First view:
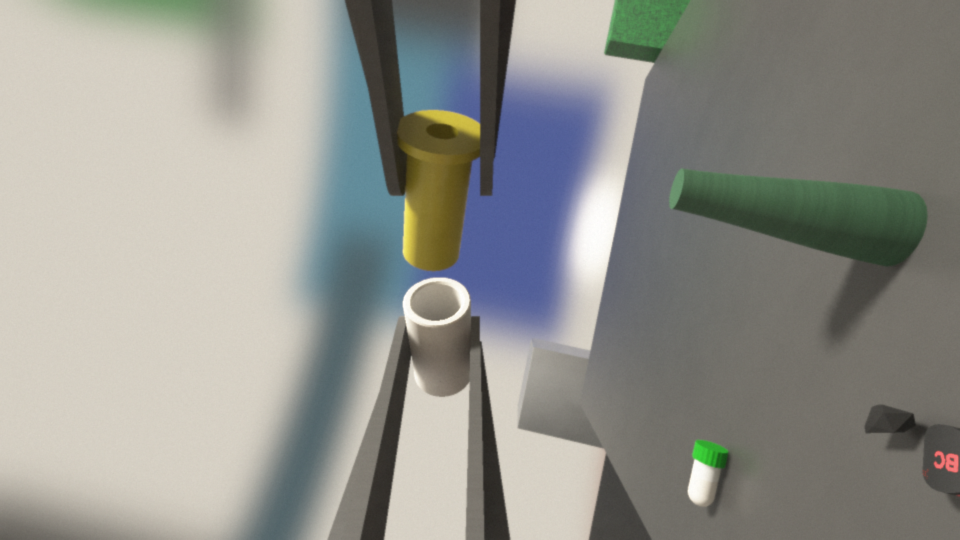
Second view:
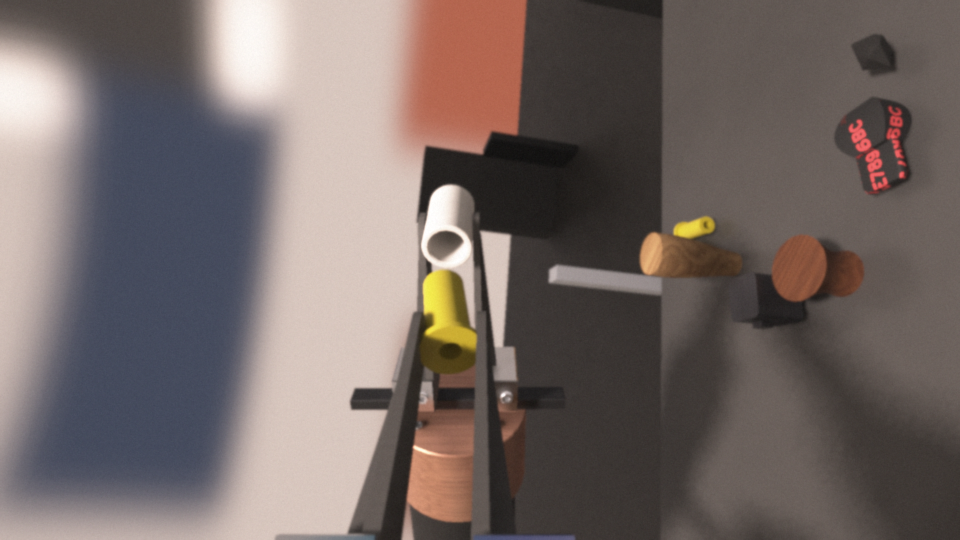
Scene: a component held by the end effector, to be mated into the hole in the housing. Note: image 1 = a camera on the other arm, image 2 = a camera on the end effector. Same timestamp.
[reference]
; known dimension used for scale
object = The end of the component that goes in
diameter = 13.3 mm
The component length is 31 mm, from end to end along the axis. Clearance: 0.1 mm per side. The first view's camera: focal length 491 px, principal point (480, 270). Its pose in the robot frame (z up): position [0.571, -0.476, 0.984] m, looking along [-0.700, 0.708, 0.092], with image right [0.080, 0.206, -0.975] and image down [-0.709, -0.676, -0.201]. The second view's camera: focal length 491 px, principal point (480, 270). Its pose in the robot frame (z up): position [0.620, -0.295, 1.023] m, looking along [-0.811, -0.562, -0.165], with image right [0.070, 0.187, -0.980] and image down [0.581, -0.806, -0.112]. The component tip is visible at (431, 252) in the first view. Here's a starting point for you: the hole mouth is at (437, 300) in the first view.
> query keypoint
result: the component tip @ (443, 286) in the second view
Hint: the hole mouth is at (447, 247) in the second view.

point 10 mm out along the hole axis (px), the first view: (434, 273)
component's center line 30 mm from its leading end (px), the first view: (441, 137)
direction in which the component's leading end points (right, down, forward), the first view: [-0.13, 0.73, 0.67]
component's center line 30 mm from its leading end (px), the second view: (450, 347)
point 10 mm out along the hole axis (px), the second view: (445, 263)
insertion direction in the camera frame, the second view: [0.01, -0.57, 0.82]
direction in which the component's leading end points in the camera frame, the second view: [-0.12, -0.55, 0.83]
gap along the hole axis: 0.0197 m
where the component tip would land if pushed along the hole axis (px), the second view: (447, 253)
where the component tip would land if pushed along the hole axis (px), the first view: (436, 307)
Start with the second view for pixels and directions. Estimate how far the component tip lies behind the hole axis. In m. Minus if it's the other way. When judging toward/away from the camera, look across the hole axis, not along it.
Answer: 0.0026
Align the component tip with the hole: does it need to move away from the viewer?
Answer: no
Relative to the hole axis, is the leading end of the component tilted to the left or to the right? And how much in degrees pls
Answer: left, 7°
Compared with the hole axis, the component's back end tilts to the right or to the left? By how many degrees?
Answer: right, 7°
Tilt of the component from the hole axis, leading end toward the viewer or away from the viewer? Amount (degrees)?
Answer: away, 2°
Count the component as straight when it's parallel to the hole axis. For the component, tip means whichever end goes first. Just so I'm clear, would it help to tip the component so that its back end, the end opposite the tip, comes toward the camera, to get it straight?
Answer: No
